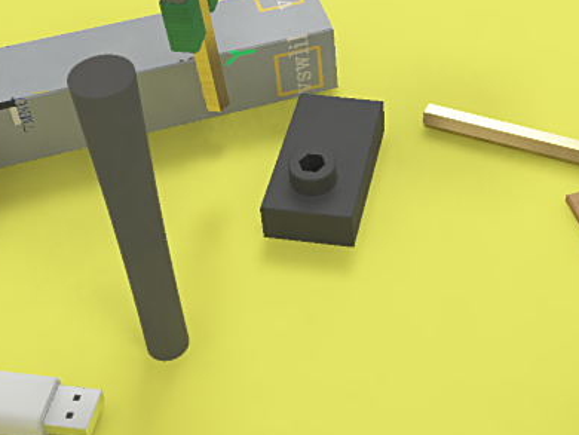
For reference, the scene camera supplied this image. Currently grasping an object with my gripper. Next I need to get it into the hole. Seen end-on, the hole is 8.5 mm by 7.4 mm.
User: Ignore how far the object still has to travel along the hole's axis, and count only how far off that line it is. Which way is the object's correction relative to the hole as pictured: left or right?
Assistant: Right

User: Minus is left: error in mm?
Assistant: -26.0 mm

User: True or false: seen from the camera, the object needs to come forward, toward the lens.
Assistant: True

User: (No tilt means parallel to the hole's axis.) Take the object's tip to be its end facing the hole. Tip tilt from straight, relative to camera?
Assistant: 7° away from the camera.

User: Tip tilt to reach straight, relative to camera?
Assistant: 7° toward the camera.

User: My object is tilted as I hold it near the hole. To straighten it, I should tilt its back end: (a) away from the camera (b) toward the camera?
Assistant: a

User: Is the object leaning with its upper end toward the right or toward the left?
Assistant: Its upper end is leaning toward the left.

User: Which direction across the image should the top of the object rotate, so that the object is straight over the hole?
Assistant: Right
